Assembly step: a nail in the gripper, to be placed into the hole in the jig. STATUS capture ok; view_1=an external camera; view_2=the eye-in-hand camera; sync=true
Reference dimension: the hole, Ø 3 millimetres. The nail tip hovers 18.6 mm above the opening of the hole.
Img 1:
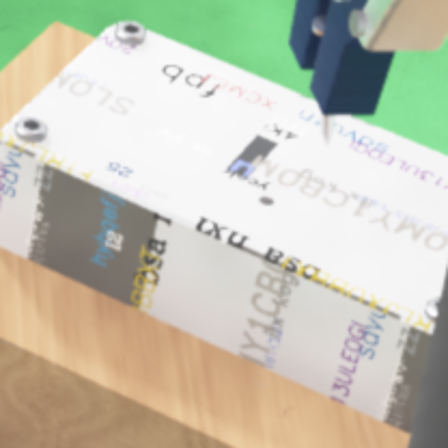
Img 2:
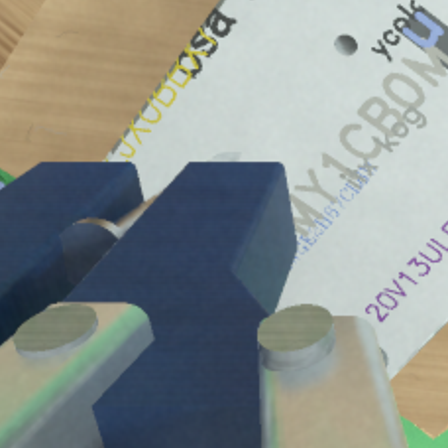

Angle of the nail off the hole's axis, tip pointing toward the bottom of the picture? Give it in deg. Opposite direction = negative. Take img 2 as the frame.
11
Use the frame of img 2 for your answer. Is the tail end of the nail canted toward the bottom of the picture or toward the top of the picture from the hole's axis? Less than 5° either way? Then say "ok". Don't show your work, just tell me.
Up
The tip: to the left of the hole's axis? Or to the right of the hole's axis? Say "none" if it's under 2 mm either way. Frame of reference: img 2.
Left
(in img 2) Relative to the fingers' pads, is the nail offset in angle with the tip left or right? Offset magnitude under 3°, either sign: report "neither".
neither
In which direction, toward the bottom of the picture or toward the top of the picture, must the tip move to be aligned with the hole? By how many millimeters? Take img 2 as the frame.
Up, 6.0 mm
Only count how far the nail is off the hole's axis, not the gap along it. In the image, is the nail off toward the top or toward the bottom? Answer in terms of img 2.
Bottom
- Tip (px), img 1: (327,147)
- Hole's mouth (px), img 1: (266,200)
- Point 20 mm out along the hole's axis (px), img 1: (286,116)
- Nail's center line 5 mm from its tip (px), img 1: (327,126)
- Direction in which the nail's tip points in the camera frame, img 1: [0.08, 0.74, 0.67]
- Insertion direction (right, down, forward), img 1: [-0.11, 0.76, 0.64]
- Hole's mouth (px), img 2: (345,45)
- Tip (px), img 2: (240,153)
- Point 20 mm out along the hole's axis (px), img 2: (295,110)
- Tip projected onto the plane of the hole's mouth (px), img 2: (293,87)
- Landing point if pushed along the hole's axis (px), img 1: (307,225)
